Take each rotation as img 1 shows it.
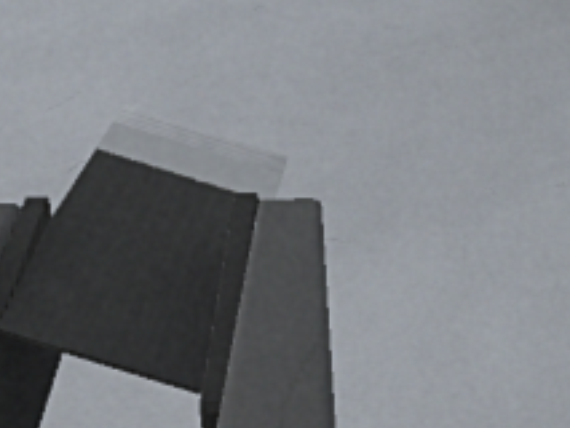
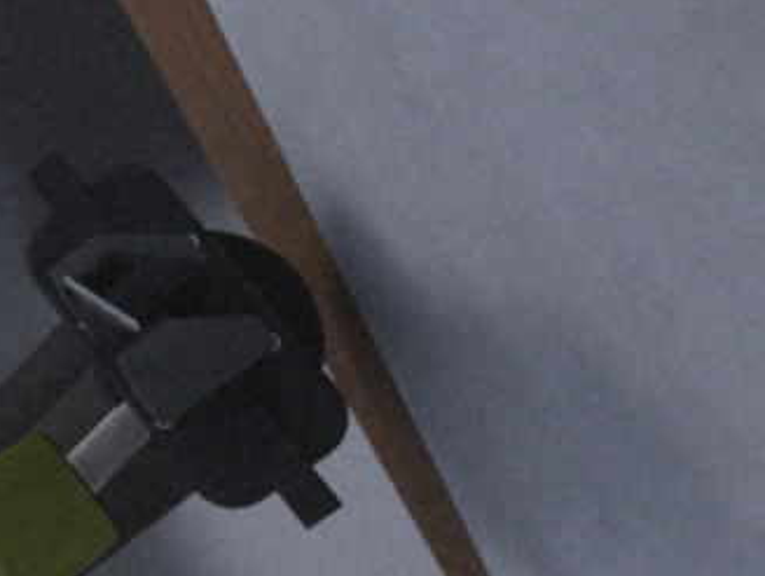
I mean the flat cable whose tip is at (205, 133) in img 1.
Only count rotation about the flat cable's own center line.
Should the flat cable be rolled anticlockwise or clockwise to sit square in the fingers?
Anticlockwise
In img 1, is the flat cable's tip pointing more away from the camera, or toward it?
Away
